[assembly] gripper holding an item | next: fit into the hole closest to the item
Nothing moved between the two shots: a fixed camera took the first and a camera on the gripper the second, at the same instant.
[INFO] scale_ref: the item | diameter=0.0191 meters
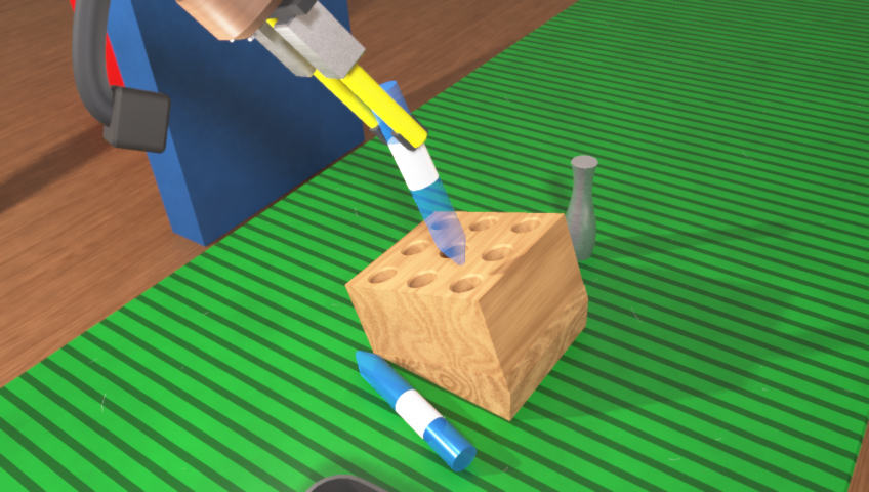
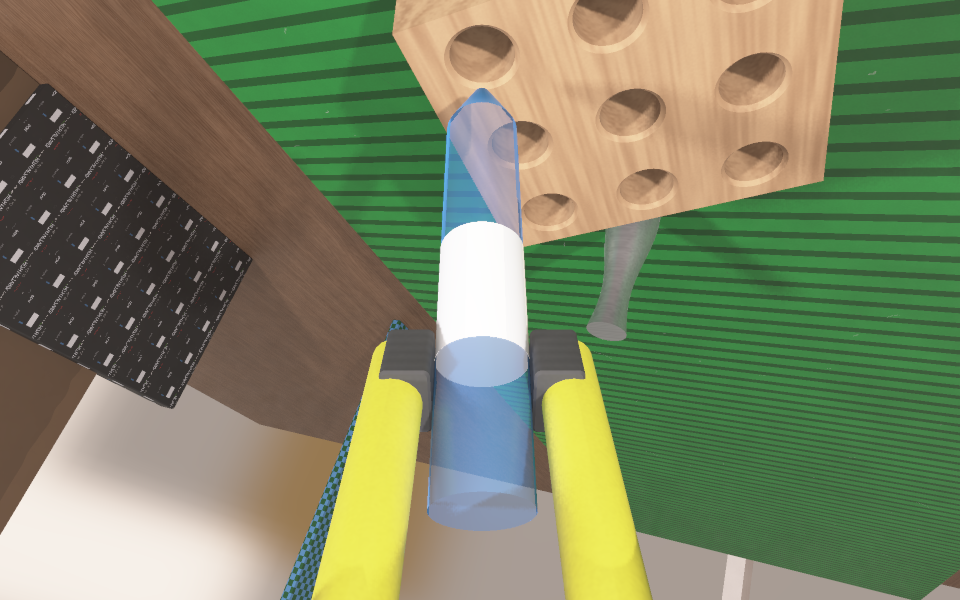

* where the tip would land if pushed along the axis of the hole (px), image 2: (481, 63)
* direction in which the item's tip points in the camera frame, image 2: [0.00, -0.79, 0.61]
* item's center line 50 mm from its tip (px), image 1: (430, 196)
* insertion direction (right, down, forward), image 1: [0.31, 0.86, 0.41]
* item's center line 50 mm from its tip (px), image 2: (482, 218)
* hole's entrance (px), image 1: (466, 283)
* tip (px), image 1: (461, 263)
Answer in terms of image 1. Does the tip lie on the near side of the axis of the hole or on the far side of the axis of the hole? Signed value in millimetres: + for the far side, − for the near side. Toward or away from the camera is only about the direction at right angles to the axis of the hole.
+0.6
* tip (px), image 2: (481, 94)
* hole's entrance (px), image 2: (482, 58)
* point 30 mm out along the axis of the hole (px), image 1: (452, 242)
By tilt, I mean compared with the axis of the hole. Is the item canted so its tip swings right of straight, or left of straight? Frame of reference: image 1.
Right
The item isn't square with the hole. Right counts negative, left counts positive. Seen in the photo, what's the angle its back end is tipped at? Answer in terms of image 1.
5.2°
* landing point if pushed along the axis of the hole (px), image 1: (468, 281)
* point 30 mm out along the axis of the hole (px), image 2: (482, 129)
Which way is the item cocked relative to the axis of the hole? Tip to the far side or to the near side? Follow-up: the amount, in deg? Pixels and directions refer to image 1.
far side, 2.3°
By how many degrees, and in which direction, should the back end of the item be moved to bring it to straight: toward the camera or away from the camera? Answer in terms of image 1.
2.3°, away from the camera
